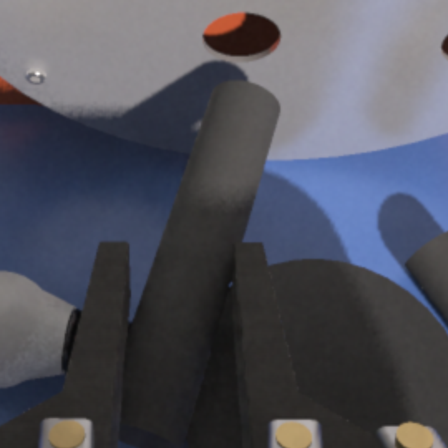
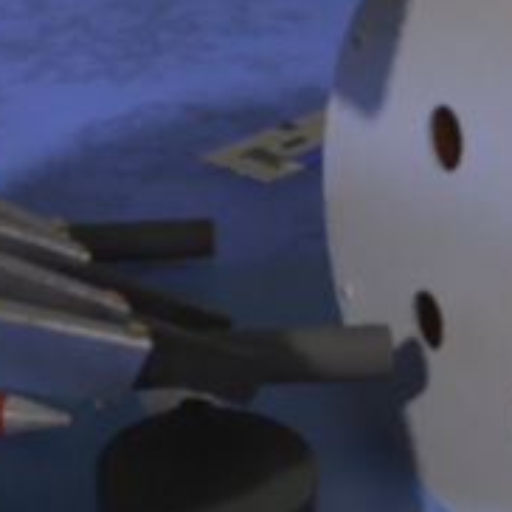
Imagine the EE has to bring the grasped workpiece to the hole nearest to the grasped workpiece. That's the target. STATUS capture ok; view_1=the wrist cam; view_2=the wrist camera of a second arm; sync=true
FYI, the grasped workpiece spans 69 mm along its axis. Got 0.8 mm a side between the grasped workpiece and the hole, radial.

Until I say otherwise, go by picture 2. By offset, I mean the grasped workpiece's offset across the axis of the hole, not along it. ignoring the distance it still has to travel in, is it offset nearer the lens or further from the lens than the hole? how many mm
further from the lens, 2.4 mm
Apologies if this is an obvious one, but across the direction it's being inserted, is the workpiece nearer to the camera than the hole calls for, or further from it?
further
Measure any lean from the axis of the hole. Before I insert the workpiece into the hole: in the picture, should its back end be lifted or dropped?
Dropped
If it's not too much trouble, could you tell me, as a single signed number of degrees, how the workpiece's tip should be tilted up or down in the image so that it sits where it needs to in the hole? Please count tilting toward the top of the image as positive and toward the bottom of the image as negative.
+10.1°
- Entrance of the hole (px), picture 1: (241,38)
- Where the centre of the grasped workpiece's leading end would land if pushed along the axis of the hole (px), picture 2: (427,343)
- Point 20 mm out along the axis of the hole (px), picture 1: (244,122)
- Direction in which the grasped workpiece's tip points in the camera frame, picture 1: [0.29, -0.82, 0.49]
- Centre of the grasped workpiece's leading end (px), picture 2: (387,352)
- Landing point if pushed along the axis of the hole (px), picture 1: (244,56)
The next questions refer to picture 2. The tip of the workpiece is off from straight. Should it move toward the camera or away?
away
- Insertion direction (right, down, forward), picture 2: [0.93, -0.21, 0.31]
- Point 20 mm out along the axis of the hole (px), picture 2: (357,336)
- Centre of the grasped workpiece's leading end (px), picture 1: (245,103)
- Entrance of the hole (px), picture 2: (427,320)
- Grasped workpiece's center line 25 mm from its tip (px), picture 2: (289,355)
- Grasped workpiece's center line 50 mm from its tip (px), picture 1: (173,331)
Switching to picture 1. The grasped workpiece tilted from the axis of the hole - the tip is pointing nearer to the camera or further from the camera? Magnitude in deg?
Further, 3.2°
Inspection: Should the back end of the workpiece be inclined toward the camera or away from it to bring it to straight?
The back end should be inclined 3.2° away from the camera.
